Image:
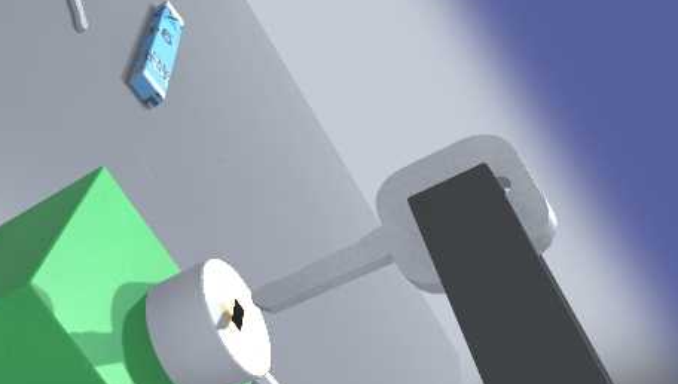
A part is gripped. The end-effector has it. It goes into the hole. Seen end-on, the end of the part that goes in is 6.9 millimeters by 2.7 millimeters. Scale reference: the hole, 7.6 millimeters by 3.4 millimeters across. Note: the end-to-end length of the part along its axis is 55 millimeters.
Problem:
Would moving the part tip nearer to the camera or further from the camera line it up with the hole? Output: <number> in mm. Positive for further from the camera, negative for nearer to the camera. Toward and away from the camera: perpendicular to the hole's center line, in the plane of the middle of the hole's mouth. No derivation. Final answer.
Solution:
-0.2
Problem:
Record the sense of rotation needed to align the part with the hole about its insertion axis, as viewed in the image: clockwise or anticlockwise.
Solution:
clockwise
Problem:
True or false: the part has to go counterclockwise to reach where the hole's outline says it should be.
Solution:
False.
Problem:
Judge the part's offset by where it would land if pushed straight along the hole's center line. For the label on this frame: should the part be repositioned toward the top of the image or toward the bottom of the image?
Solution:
Bottom
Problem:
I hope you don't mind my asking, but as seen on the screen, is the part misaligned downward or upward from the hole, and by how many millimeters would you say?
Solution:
Upward, 1.0 mm
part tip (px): (255, 301)
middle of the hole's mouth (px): (237, 315)
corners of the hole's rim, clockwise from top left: (235, 297), (244, 310), (240, 333), (231, 319)
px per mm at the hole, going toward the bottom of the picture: 5.2
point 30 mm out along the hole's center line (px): (374, 255)
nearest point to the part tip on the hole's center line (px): (256, 306)
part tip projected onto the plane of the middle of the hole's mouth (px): (236, 310)
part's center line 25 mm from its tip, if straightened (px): (369, 251)
